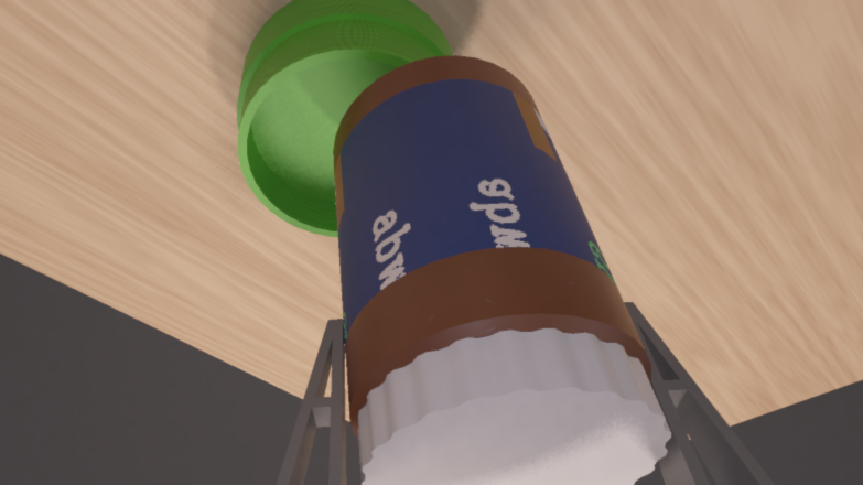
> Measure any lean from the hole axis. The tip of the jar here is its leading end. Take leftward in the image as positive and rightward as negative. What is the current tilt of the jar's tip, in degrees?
2.1°

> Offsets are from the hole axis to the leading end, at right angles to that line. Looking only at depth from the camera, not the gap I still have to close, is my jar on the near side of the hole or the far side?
It's on the near side.

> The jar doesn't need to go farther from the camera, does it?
Yes, it does.

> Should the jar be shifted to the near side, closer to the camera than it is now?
No

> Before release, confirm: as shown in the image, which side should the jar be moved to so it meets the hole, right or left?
Left
